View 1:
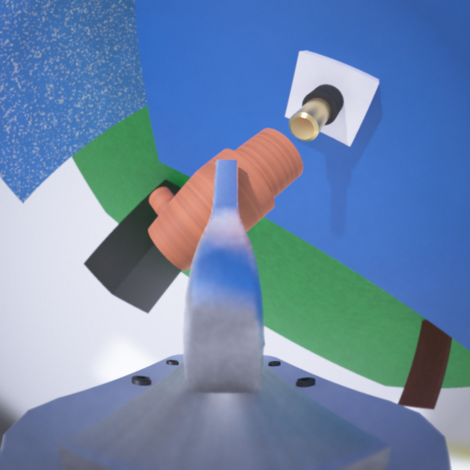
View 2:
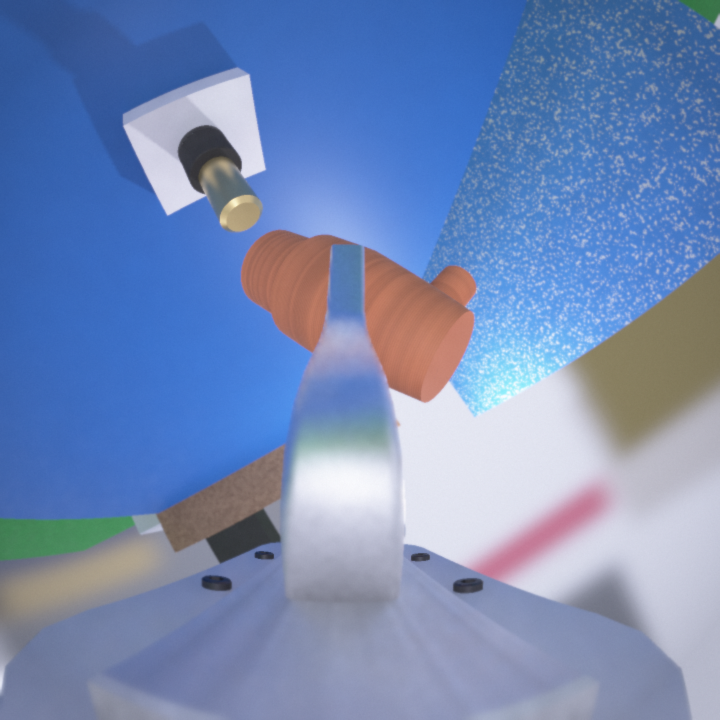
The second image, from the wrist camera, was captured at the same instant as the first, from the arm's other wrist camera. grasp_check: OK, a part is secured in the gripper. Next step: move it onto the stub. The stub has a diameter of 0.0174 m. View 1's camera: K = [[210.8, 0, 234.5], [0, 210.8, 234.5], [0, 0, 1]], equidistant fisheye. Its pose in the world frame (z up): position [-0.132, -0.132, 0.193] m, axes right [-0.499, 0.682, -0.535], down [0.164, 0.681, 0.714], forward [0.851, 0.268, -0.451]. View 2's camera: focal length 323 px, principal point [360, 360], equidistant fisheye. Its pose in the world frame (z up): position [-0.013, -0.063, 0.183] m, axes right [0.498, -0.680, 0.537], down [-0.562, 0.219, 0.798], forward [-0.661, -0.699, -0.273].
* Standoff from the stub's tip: 29.3 mm
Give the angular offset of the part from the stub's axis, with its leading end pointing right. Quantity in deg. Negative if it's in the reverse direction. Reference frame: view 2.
-20
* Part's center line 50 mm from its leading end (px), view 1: [190, 228]
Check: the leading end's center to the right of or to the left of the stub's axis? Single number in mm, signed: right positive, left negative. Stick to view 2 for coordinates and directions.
0.0
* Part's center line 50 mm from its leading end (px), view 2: [403, 333]
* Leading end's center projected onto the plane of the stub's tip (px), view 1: [302, 128]
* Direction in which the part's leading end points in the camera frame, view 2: [-0.75, -0.46, 0.47]
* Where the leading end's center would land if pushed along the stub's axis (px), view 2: [243, 217]
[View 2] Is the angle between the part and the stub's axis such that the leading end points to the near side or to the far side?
Far side
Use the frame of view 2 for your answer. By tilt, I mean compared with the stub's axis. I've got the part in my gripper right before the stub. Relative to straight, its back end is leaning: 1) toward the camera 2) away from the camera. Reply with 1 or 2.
1
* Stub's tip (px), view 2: [243, 217]
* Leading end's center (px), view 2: [274, 268]
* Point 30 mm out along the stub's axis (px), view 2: [275, 269]
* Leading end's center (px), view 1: [281, 152]
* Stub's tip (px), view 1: [302, 128]
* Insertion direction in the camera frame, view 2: [-0.54, -0.80, 0.27]
